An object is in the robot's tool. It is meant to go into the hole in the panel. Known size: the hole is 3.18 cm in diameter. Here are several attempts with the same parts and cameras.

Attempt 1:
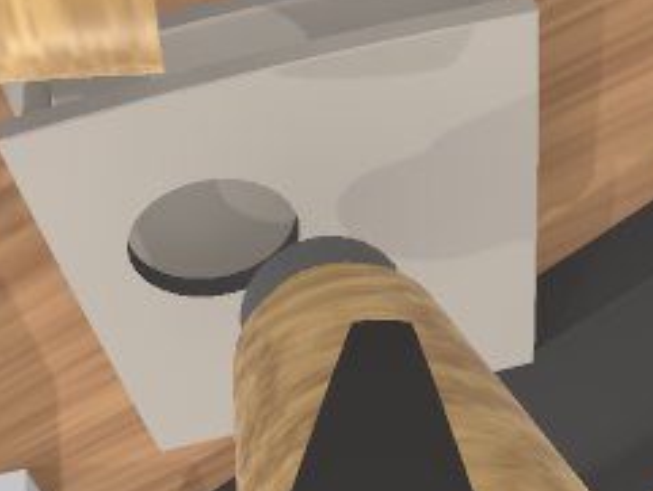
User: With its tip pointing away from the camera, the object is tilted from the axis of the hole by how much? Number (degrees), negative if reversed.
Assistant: 21
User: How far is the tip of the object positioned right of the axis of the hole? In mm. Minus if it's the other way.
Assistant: 16.7
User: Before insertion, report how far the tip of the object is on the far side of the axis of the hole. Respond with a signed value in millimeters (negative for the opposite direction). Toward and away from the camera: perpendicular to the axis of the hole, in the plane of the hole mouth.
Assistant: 2.2
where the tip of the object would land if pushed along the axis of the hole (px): [304, 230]

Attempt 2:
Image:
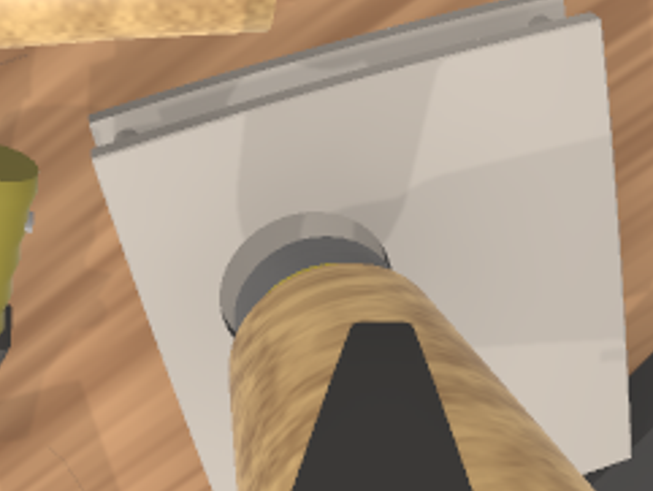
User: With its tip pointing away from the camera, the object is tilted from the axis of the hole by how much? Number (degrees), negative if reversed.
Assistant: 0
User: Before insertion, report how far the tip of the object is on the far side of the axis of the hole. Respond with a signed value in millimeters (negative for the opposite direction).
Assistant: -0.9
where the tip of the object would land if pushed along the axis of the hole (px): [306, 287]

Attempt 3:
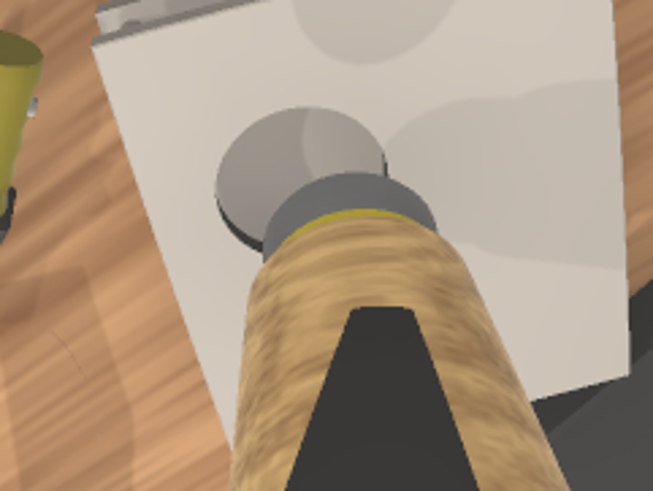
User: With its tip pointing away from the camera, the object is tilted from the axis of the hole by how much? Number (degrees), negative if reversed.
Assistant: -5
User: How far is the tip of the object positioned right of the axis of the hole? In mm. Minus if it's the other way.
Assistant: 5.2
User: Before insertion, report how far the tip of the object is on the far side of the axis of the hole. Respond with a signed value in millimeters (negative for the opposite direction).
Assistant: 1.4
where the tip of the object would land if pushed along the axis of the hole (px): [331, 184]

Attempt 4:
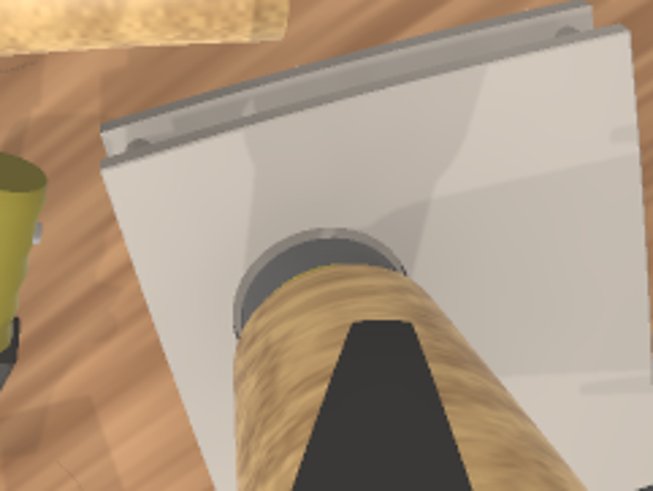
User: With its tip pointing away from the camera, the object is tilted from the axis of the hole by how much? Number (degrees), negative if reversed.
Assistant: 0
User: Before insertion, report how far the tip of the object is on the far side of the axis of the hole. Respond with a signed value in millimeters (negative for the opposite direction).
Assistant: -0.1
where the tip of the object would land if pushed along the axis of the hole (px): [322, 309]

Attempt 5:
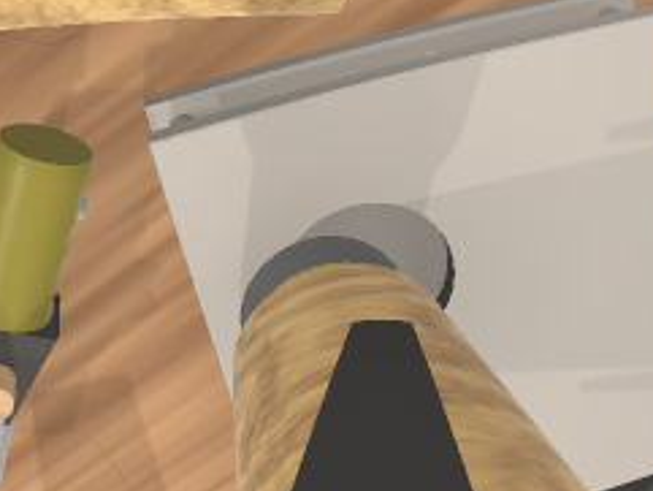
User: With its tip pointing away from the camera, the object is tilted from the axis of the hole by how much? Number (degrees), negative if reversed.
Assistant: 0
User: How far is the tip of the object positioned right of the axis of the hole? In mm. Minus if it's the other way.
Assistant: -8.7
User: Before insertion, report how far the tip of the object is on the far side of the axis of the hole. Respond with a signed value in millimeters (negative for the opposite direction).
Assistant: 0.2
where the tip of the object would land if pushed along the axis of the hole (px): [321, 305]

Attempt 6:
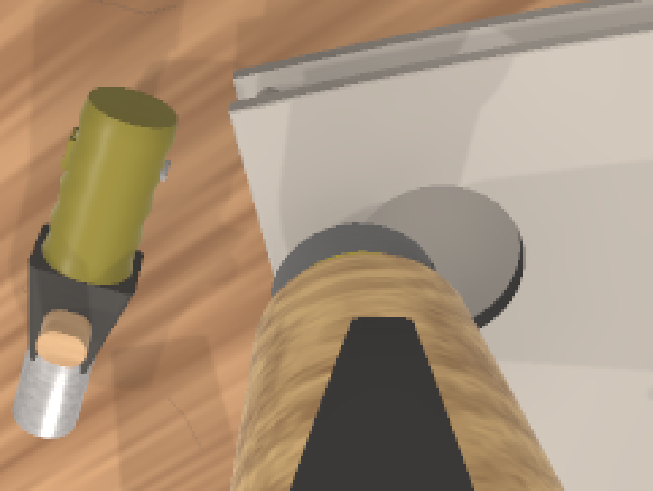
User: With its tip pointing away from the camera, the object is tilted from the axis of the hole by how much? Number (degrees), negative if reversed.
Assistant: -2
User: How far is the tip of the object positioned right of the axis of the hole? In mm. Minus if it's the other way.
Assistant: -15.1
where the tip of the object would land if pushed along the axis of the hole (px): [352, 278]

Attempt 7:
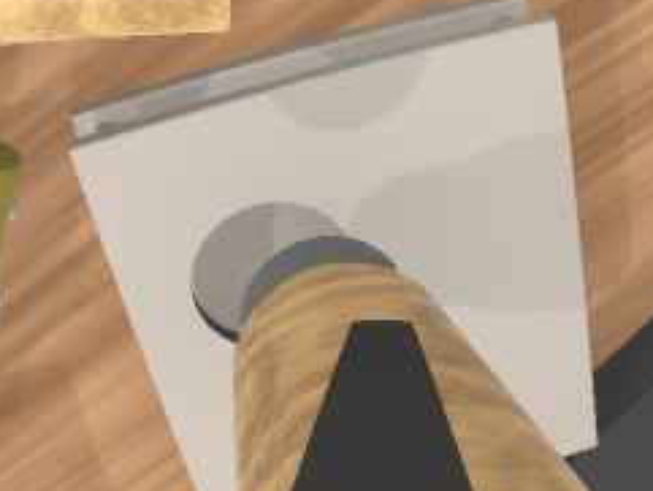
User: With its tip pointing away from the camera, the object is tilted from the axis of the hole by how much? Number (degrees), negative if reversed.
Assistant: 0
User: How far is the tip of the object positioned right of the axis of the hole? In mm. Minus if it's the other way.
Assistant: 6.6
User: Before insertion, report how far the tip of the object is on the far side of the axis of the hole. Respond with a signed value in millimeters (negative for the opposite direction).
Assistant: -2.1
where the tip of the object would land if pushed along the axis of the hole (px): [304, 257]

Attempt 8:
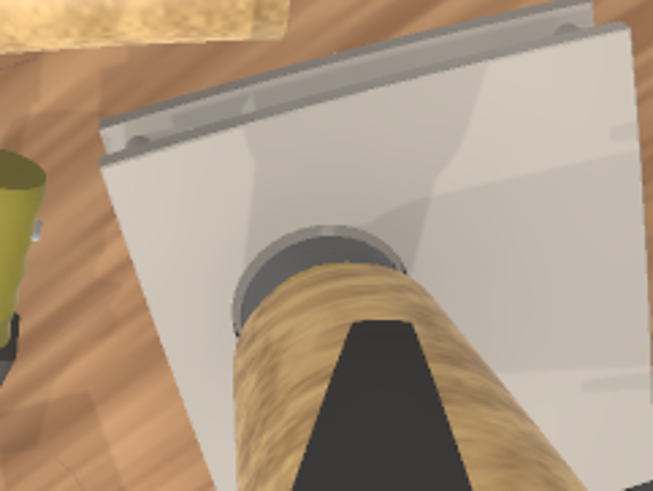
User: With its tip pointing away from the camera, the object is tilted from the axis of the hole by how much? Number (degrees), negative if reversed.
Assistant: 0
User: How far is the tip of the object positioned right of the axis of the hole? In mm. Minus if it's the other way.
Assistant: 0.0
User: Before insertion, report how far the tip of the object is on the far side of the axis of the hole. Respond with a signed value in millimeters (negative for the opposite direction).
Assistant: 0.0
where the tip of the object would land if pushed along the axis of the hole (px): [322, 306]
